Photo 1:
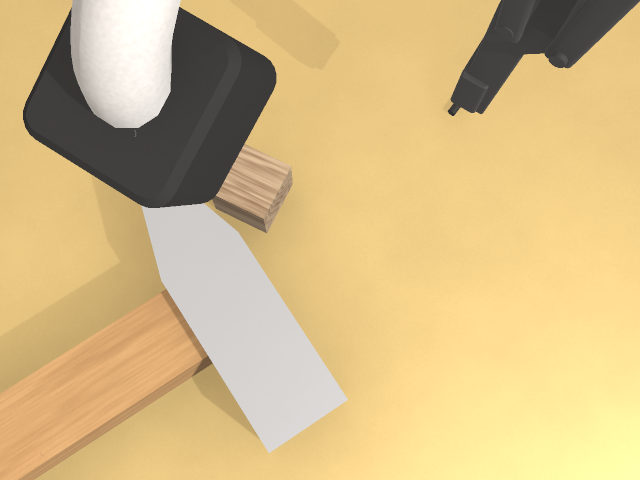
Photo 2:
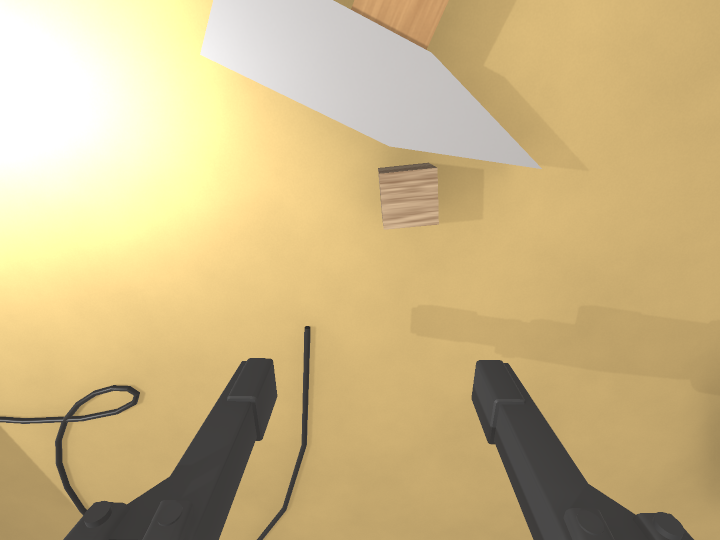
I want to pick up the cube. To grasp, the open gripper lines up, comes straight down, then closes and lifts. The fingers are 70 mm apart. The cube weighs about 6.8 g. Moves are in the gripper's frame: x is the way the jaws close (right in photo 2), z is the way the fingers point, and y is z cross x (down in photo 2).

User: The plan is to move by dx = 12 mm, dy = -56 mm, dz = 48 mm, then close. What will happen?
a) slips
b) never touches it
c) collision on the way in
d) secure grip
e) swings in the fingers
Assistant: d
